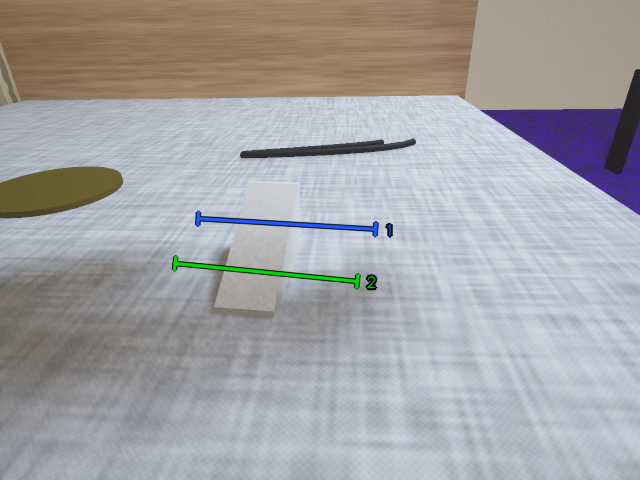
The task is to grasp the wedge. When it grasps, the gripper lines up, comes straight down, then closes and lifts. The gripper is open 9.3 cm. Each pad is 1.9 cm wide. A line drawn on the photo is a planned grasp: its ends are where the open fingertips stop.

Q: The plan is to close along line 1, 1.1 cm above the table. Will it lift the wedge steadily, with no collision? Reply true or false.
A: true
